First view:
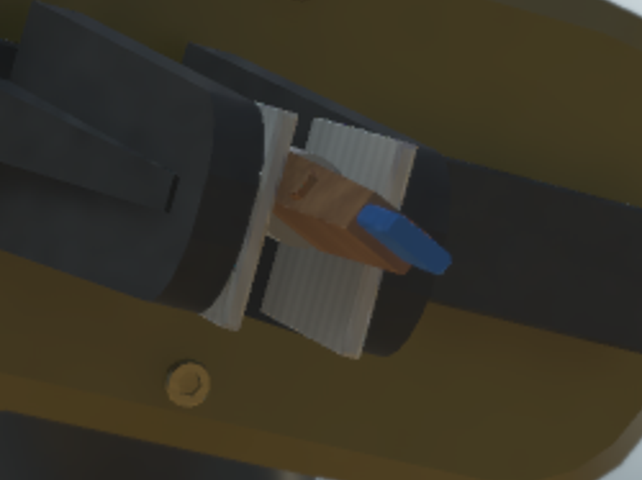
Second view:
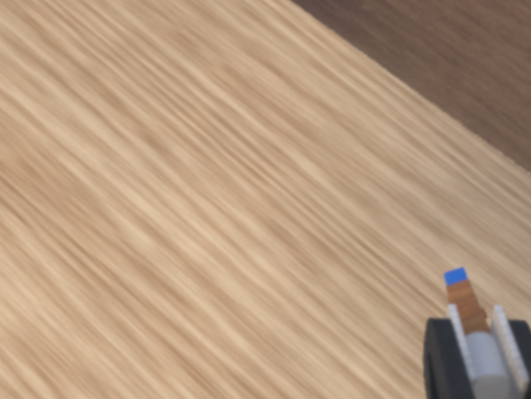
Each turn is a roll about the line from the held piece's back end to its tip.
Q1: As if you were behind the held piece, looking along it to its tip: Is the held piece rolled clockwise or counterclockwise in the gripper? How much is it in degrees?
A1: counterclockwise, 24°
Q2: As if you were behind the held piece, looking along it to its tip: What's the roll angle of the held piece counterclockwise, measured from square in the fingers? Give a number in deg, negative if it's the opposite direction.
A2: 24
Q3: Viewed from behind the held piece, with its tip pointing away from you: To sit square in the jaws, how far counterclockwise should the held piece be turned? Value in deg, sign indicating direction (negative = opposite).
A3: -24
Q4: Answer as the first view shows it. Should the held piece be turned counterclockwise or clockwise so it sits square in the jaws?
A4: counterclockwise
